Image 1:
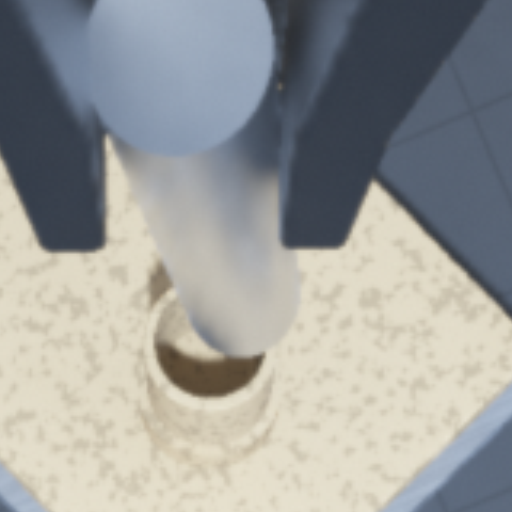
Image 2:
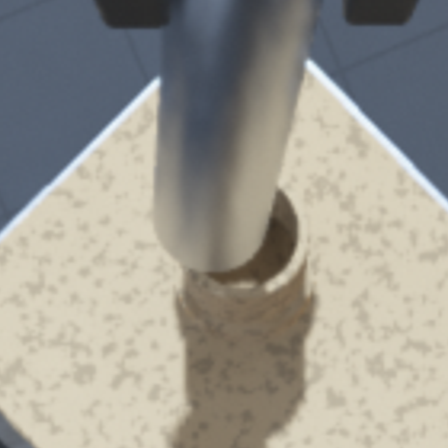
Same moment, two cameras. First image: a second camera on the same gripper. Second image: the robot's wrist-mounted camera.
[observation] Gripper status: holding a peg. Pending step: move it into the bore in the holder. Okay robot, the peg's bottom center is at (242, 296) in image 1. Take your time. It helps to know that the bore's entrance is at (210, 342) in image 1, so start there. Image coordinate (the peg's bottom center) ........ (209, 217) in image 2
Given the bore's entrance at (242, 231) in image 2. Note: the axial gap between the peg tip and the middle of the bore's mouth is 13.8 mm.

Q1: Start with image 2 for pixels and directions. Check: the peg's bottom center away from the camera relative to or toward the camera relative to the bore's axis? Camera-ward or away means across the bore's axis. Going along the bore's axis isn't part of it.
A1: Toward
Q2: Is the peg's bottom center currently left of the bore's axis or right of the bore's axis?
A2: Left
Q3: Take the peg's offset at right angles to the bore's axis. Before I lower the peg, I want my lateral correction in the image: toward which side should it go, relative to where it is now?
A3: The right.
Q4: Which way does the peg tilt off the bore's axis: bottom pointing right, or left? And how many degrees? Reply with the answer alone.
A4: 7° left
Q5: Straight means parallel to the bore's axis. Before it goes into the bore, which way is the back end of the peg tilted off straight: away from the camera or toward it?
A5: The back end is tilted 8° away from the camera.
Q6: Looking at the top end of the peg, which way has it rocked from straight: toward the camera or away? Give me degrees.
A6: Away from the camera, 8°
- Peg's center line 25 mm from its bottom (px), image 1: (230, 249)
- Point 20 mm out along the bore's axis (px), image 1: (211, 291)
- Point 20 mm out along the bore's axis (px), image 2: (240, 193)
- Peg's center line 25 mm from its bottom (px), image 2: (221, 139)
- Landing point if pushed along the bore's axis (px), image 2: (213, 242)
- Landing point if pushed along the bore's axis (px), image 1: (240, 331)
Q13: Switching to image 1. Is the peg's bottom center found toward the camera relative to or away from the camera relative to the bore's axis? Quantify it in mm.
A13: 2.2 mm away
